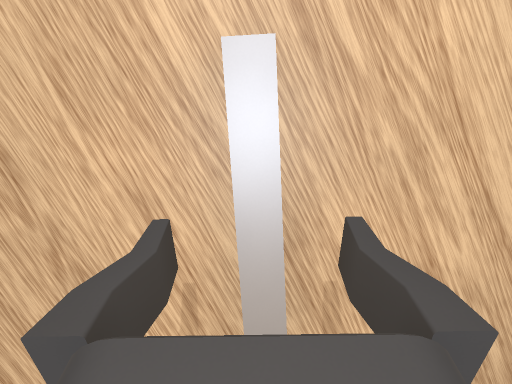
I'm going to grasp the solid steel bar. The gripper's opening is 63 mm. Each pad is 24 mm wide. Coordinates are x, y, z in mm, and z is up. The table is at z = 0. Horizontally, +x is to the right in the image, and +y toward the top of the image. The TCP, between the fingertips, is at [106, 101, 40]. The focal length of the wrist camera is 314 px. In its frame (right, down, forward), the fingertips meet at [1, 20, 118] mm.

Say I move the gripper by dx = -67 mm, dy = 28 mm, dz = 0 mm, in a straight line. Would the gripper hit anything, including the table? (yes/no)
no

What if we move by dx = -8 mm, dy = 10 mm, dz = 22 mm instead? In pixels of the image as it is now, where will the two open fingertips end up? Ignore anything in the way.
[126, 245] and [335, 242]

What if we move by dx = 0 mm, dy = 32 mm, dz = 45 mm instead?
[110, 191] and [408, 186]

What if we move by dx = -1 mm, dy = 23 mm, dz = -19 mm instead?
[178, 176] and [329, 174]

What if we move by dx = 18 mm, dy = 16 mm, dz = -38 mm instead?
[229, 181] and [361, 179]

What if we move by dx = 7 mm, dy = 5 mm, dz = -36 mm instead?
[207, 205] and [337, 203]

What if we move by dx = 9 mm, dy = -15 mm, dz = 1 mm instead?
[198, 281] and [362, 279]
